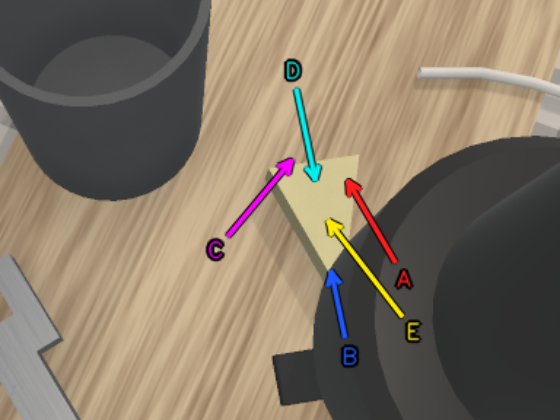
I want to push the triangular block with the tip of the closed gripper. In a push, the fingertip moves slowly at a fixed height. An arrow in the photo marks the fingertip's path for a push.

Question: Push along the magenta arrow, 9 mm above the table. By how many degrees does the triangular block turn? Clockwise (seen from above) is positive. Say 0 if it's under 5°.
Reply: 35
